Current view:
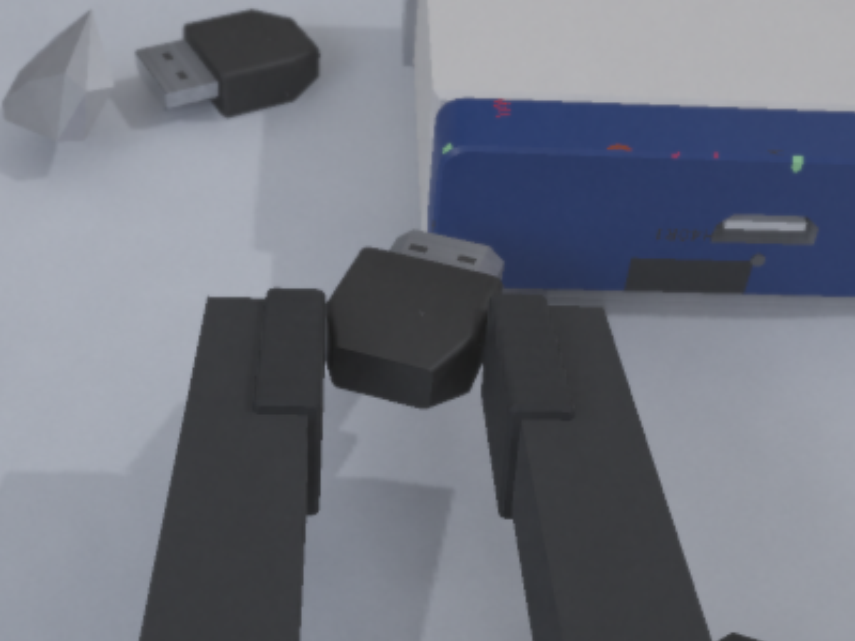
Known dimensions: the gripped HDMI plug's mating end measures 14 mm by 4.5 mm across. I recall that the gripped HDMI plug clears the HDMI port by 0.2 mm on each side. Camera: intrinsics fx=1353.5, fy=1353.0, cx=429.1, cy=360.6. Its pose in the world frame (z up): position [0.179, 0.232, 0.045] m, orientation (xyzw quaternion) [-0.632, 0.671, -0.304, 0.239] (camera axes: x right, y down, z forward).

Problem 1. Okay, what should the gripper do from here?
Tilt the gripped HDMI plug's tail end 16° to the right and 13° further from the camera, pivoting on its tip. Shift the gripped HDMI plug 40.8 mm to the right and 18.7 mm further from the camera. Then push it straight in.
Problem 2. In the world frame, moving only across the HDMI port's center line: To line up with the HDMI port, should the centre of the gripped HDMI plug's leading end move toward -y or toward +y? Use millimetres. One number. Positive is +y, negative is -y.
-44.5
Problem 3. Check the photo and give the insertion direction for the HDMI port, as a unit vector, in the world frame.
[1.00, -0.05, 0.00]
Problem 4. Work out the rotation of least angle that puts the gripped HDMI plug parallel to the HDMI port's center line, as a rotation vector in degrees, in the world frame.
[0, -7, 19]
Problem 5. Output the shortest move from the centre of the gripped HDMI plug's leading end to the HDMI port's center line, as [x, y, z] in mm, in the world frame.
[-2.4, -44.5, -5.2]
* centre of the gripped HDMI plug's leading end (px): [450, 251]
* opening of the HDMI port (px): [766, 229]
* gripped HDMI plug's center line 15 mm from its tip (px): [415, 316]
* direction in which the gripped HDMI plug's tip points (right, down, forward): [0.29, -0.57, 0.77]
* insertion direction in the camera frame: [-0.03, -0.70, 0.71]
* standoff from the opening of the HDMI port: 12.9 mm
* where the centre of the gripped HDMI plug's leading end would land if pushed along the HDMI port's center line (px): [446, 188]
